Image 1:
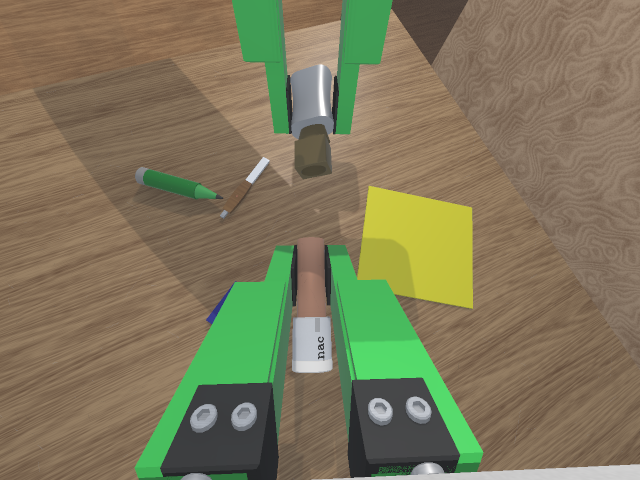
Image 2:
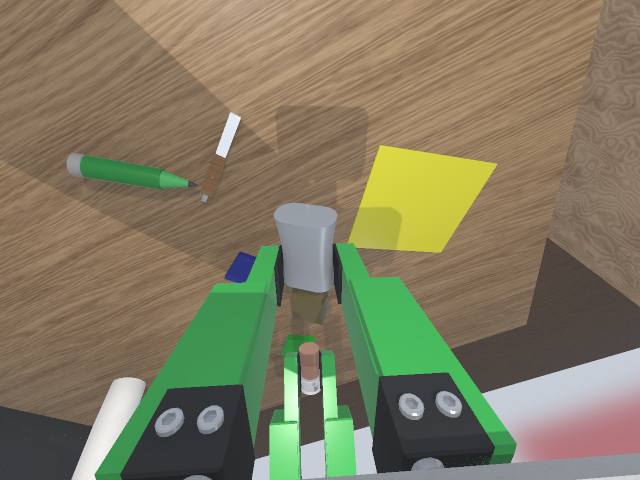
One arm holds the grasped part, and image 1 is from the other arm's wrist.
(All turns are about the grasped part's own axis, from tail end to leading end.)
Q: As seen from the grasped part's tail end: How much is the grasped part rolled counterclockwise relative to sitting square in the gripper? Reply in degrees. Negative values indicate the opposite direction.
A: -19.0
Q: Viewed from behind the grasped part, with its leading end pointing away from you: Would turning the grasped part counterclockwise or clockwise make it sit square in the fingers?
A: Counterclockwise
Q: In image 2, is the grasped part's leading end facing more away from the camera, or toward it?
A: Away
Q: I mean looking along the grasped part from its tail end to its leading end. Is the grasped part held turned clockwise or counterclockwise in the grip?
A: Clockwise
